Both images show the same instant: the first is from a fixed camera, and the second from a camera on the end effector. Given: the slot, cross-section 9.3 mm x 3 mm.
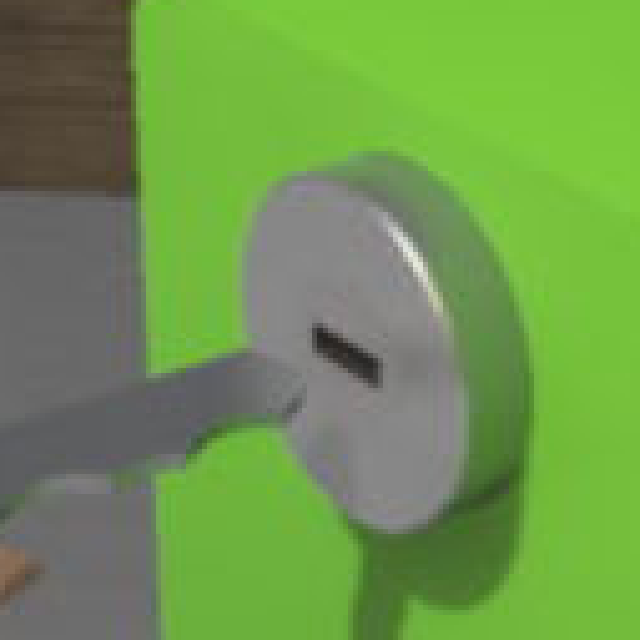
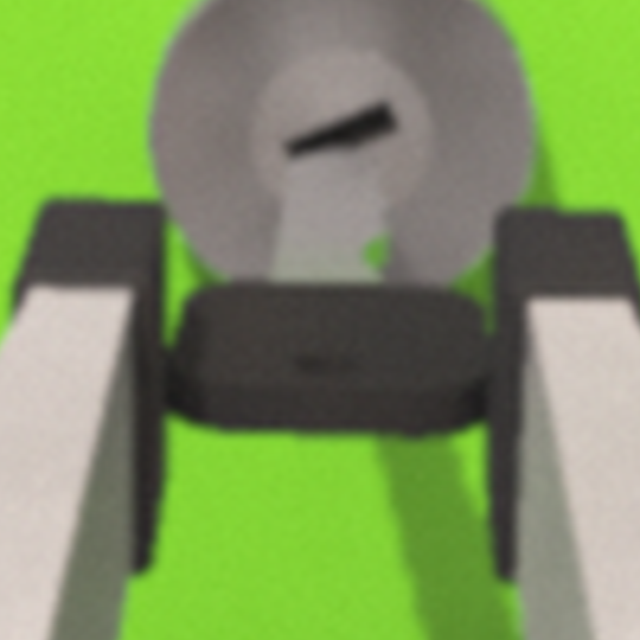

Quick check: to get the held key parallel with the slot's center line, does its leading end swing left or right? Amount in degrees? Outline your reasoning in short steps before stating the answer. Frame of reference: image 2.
Leading end at (345,165)
50 mm back along its center line: (326,391)
If it were straight, that would be at (344,392)
The difference has a component of 17.4 px left
At about 15.95 px/mm, that's 17.4 / 15.95 = 1.1 mm
Its rear end leans asin(1.1 / 50) = 1° that way, so its leading end points right
=> Left, 1 degree
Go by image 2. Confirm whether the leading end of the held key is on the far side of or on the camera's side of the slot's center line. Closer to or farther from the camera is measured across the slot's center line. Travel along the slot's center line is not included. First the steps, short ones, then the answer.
Image 2: leading end at (345,165), slot at (341,136)
Image 1: leading end at (297,383), slot at (346,355)
Let g be the gap along the axis, d the offset away from image 2's camera, and s the offset to the right in image 2
s ≈ 0.4 mm
In image 2 it looks 2.2 mm out along the axis: 0.27 g + 0.96 d = 2.2
In image 1 it looks 4.6 mm out along the axis: 0.85 g + 0.44 d - 0.29 s = 4.6
Solving: g = 5.1 mm, d = 0.9 mm
=> Far side
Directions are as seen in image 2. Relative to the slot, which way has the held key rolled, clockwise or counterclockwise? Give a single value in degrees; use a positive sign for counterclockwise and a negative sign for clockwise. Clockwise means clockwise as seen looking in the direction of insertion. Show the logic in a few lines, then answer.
Across its leading end, its midline runs from (329,164) to (362,165)
Matched to the slot, that would run from (330,171) to (360,158)
So it's rolled about 25° clockwise
=> -25
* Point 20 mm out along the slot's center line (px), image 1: (147,427)
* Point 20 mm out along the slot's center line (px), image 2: (340,210)
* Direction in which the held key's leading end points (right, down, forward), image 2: [0.03, -0.29, 0.96]
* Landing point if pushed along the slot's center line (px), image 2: (345,147)
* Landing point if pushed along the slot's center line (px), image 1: (346,366)
